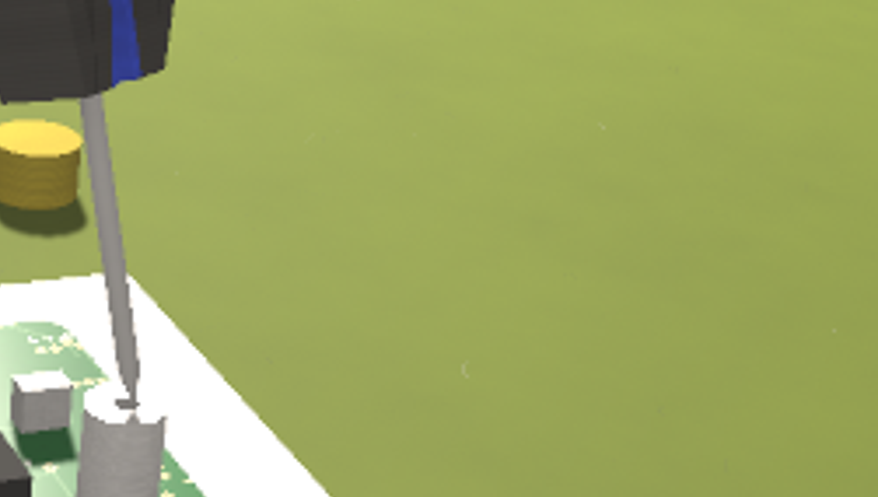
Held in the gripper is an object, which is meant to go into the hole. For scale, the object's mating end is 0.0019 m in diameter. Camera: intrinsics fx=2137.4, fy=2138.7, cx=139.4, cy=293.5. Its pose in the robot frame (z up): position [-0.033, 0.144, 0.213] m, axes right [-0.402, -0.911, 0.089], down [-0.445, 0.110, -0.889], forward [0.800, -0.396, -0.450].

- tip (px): (133, 403)
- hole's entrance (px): (126, 403)
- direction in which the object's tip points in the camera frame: [0.14, 0.97, 0.21]
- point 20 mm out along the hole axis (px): (148, 178)
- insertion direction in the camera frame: [-0.09, 0.89, 0.45]
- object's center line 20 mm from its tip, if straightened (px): (156, 178)
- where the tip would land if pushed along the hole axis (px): (133, 405)
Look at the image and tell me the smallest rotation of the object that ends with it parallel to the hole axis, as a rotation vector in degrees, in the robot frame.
[6, -19, 0]
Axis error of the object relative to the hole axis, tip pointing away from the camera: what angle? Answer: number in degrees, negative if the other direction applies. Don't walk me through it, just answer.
-14
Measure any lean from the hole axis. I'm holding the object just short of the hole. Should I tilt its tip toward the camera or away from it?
Away from the camera.
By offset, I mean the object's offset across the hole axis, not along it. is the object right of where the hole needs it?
yes
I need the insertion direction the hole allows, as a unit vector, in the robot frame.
[0.00, 0.00, -1.00]
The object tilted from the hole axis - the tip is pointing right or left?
right
